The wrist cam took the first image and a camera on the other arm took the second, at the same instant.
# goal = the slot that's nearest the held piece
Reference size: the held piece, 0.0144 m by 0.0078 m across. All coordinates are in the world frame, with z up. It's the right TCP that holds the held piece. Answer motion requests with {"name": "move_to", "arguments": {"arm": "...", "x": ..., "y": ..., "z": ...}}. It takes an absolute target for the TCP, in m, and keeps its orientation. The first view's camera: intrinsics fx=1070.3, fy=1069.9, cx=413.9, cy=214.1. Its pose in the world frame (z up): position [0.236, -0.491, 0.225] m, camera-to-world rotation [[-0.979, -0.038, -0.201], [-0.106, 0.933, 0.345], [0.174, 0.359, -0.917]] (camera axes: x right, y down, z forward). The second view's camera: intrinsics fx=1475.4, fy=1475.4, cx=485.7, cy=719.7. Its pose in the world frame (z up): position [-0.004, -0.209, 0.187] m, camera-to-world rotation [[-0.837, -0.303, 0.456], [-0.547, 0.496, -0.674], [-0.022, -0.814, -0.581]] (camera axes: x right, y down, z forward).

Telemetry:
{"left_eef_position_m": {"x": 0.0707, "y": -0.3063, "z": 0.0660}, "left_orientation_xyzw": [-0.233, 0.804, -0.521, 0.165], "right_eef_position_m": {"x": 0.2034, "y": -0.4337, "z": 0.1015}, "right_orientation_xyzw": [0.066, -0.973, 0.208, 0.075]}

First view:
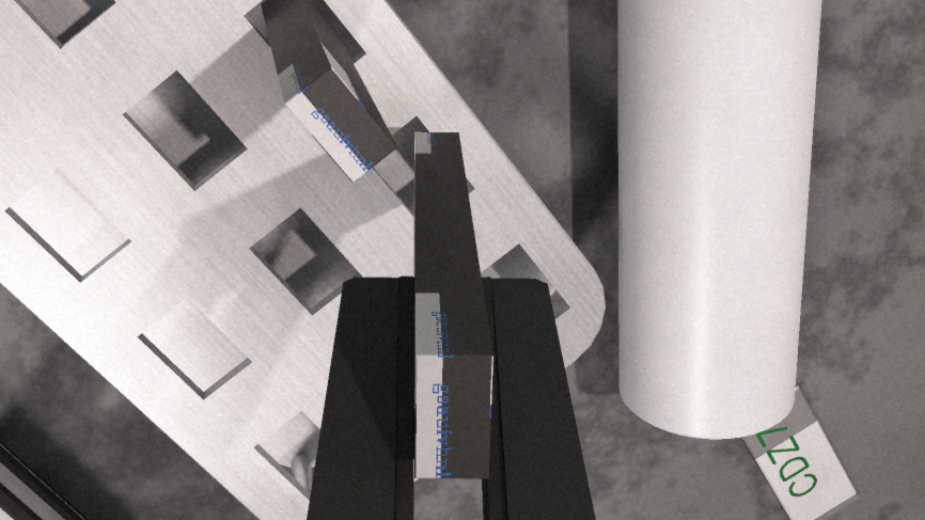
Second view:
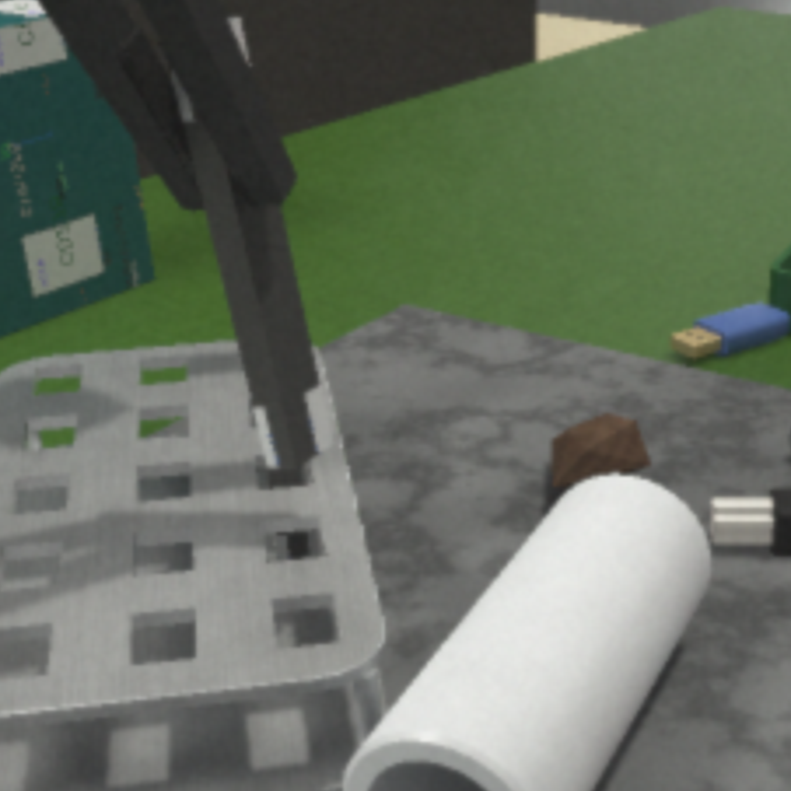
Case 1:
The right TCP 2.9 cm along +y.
{"name": "move_to", "arguments": {"arm": "right", "x": 0.2034, "y": -0.4047, "z": 0.1015}}
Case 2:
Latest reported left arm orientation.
[-0.233, 0.804, -0.521, 0.165]
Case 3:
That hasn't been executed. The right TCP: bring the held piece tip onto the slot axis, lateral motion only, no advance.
{"name": "move_to", "arguments": {"arm": "right", "x": 0.2025, "y": -0.4274, "z": 0.1015}}
